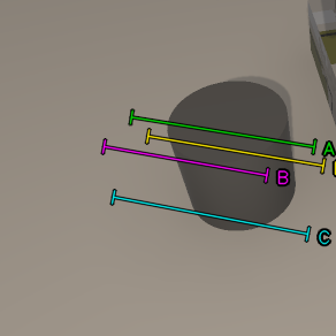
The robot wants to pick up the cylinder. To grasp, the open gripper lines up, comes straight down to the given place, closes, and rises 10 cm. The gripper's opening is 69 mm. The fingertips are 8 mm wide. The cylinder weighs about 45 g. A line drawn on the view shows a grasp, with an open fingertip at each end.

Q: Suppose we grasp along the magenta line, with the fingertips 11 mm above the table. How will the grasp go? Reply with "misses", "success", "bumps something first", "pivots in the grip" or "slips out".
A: bumps something first
